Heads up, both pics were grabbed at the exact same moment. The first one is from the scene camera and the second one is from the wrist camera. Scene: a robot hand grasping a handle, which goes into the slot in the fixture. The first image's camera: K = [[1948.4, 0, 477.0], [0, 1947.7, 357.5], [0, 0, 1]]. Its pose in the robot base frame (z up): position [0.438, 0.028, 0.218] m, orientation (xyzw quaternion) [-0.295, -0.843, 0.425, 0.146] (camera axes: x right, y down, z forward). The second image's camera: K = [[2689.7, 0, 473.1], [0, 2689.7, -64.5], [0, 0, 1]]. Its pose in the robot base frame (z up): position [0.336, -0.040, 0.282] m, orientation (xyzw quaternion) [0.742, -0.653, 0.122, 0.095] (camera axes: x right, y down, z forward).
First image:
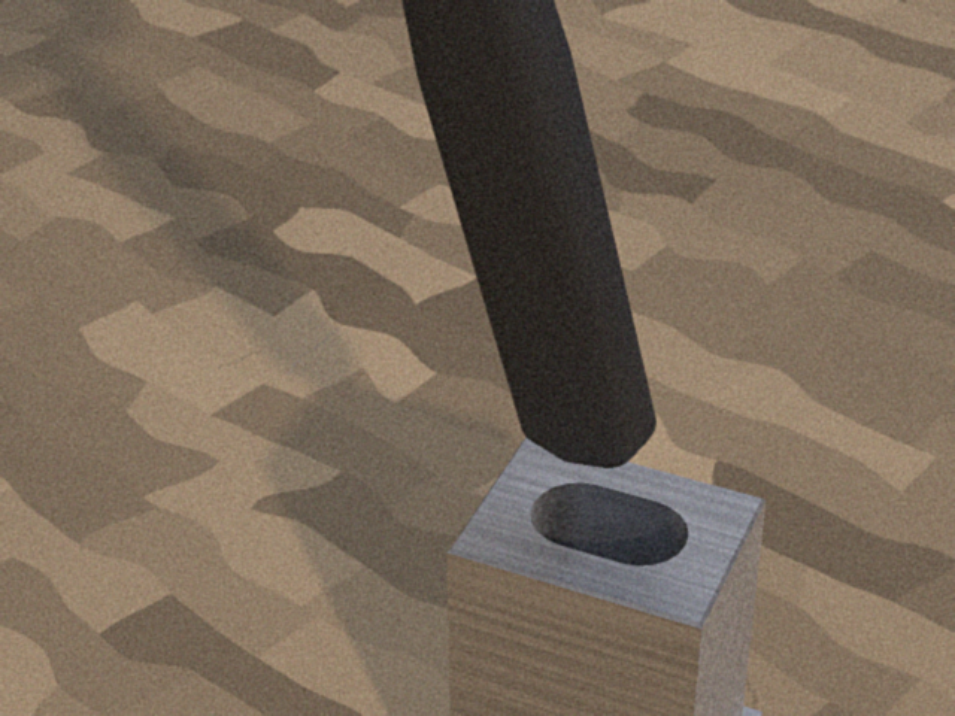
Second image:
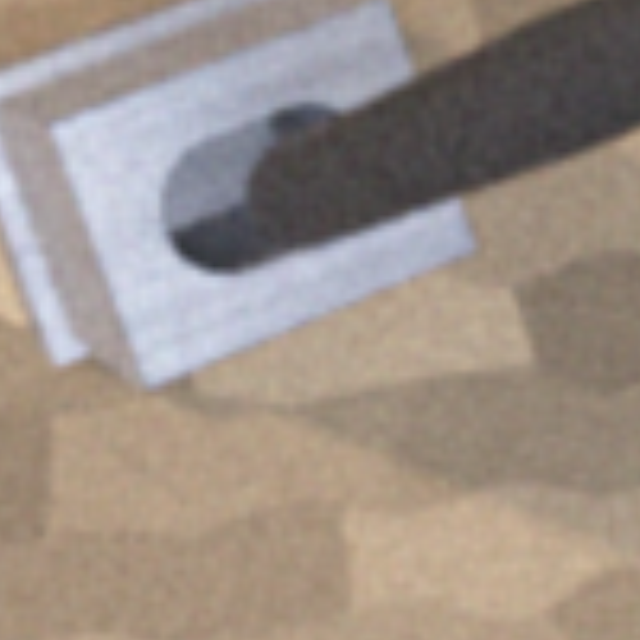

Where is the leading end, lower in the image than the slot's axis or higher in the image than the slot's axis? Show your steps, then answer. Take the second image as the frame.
Leading end at (321, 186), slot at (268, 189)
Gap along the axis ≈ 10.2 mm
Pushed straight in, it lands at (289, 177)
Its miss has a component of 11.3 px up in the image
Scale that way ≈ 12.65 px/mm
Offset = 11.3 / 12.65 = 0.9 mm
Answer: higher

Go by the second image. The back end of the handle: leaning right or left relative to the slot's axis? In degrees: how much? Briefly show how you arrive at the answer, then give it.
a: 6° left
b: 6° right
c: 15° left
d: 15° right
Leading end at (321, 186)
50 mm back along its center line: (612, 64)
If it were straight, that would be at (537, 246)
The difference has a component of 82.5 px right
At about 16.09 px/mm, that's 82.5 / 16.09 = 5.1 mm
Its back end leans asin(5.1 / 50) = 6° that way, so its leading end points left
Answer: b

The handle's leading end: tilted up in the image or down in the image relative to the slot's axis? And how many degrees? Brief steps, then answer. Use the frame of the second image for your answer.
Leading end at (321, 186)
50 mm back along its center line: (612, 64)
If it were straight, that would be at (537, 246)
The difference has a component of 179.6 px up in the image
At about 17.12 px/mm, that's 179.6 / 17.12 = 10.5 mm
Its back end leans asin(10.5 / 50) = 12° that way, so its leading end points down in the image
Answer: down, 12°

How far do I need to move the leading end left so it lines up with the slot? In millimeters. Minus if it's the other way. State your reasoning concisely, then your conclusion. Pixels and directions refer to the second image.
Leading end at (321, 186), slot at (268, 189)
Gap along the axis ≈ 10.2 mm
Pushed straight in, it lands at (289, 177)
Its miss has a component of 20.9 px right
Scale that way ≈ 12.32 px/mm
Offset = 20.9 / 12.32 = 1.7 mm
Answer: 1.7

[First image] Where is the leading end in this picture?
(595, 449)

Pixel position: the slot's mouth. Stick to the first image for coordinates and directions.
(609, 523)

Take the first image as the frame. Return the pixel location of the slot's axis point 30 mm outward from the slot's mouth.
(619, 302)

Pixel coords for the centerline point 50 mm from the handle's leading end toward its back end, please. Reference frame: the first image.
(493, 66)

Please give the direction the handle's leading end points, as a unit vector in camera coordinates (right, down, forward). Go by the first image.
[0.22, 0.73, 0.64]

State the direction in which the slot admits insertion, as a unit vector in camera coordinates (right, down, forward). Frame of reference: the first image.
[0.00, 0.80, 0.60]

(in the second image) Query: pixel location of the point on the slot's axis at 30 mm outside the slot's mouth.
(370, 220)

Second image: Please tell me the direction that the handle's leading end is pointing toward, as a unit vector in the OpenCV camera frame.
[-0.39, 0.23, 0.89]

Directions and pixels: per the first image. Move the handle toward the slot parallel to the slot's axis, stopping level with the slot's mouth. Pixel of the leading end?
(592, 520)
